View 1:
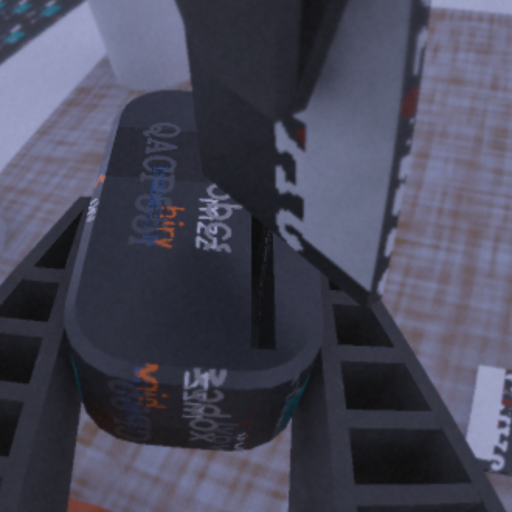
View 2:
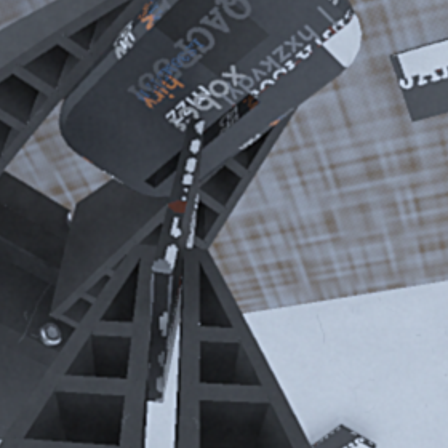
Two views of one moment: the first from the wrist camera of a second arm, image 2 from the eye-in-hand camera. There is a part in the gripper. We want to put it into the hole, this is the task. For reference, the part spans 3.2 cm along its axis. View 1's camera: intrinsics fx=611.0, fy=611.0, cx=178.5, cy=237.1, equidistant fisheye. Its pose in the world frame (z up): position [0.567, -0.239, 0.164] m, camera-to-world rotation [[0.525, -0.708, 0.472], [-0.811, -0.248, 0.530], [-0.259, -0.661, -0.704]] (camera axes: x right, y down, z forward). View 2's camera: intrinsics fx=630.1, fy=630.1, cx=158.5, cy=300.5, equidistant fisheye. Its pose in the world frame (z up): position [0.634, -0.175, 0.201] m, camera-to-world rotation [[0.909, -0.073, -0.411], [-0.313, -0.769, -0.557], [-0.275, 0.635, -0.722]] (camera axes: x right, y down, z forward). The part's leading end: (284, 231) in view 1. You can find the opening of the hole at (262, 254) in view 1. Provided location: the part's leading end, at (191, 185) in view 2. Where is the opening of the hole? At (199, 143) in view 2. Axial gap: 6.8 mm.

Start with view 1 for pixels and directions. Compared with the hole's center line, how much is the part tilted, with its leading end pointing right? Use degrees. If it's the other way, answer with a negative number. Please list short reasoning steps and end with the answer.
Leading end at (284, 231)
10 mm back along its center line: (284, 150)
If it were straight, that would be at (301, 150)
The difference has a component of 16.4 px left
At about 11.59 px/mm, that's 16.4 / 11.59 = 1.4 mm
Its tail end leans asin(1.4 / 10) = 8° that way, so its leading end points right
So: +8
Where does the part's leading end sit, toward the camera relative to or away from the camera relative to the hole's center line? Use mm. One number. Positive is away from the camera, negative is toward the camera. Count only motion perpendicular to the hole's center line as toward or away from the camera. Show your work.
View 1: leading end at (284, 231), hole at (262, 254)
View 2: leading end at (191, 185), hole at (199, 143)
Let g be the gap along the axis, d the offset away from view 1's camera, and s the offset to the right in view 1
s ≈ 1.7 mm
In view 1 it looks 2.6 mm out along the axis: 0.67 g + 0.74 d - 0.01 s = 2.6
In view 2 it looks 6.5 mm out along the axis: 0.61 g - 0.48 d + 0.64 s = 6.5
Solving: g = 6.8 mm, d = -2.6 mm
So: -2.6
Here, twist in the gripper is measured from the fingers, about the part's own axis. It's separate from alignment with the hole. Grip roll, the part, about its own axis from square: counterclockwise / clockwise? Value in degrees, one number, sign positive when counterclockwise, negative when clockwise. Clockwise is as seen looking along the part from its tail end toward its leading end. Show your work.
Across its leading end, its midline runs from (276, 236) to (292, 225)
Square in the fingers, that would run from (276, 236) to (292, 225)
So it's rolled about 0°
So: 0
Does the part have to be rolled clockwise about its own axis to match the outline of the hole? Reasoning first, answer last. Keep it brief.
Across its leading end, its midline runs from (276, 236) to (292, 225)
Matched to the hole, that would run from (273, 231) to (294, 230)
So it's rolled about 40° counterclockwise
So: yes
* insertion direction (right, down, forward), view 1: [-0.03, 0.68, 0.73]
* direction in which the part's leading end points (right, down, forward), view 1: [0.12, 0.68, 0.72]
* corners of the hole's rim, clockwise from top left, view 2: (143, 181), (249, 92), (260, 102), (154, 188)
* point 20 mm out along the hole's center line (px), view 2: (198, 233)
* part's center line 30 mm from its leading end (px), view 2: (160, 332)
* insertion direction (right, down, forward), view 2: [0.05, -0.78, 0.62]
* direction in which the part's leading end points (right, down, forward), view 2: [0.16, -0.71, 0.68]
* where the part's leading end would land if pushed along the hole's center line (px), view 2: (192, 157)
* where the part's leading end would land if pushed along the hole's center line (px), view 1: (274, 275)
